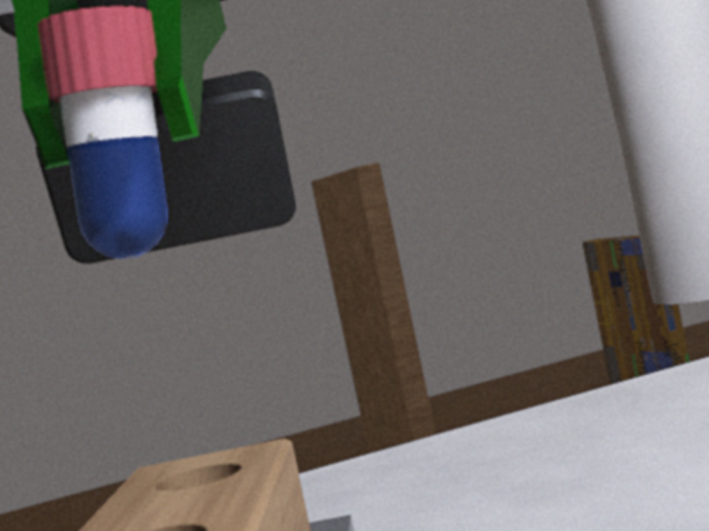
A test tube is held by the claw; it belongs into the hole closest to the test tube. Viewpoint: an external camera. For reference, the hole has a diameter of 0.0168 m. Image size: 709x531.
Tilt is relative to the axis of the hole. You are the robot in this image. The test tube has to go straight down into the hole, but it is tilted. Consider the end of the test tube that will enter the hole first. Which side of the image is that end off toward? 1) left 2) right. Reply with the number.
1

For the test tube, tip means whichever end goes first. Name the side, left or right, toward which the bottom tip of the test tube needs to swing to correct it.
right

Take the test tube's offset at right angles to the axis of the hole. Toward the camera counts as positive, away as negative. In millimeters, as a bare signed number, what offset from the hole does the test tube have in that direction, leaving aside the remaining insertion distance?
4.2

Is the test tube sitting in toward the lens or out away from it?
in

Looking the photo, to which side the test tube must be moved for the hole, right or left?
Right

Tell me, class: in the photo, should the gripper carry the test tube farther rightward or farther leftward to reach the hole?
It should carry it farther rightward.

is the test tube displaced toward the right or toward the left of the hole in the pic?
toward the left
